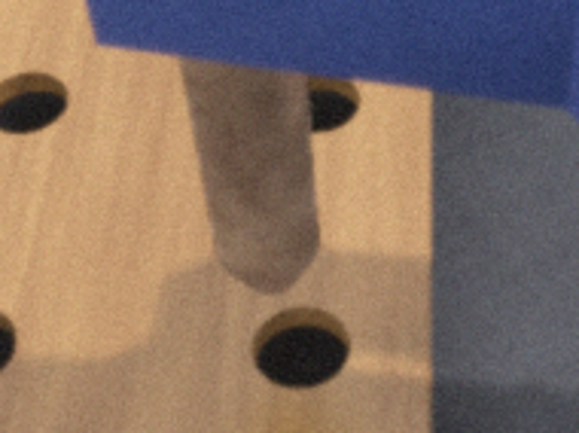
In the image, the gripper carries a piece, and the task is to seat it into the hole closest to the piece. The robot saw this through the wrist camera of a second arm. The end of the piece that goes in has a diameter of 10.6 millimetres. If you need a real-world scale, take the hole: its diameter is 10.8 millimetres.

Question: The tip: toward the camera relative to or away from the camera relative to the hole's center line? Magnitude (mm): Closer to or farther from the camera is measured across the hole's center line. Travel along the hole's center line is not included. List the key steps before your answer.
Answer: Tip at [271, 274], hole at [301, 347]
Gap along the axis ≈ 12.9 mm
Pushed straight in, it lands at [281, 345]
Its miss has a component of 4.3 px away from the camera
Scale that way ≈ 7.63 px/mm
Offset = 4.3 / 7.63 = 0.6 mm
So: Away, 0.6 mm
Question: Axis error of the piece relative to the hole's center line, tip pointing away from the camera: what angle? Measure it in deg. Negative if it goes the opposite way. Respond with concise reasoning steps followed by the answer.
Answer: If it were straight, the piece would be seen about 37° from end-on
It's seen about 32° from end-on
Its tail end leans 37 - 32 = 5° toward the camera, so its tip points away from the camera
So: 5
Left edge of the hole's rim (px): [252, 353]
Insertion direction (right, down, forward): [0.04, 0.66, 0.75]
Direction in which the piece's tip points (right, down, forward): [0.03, 0.59, 0.80]
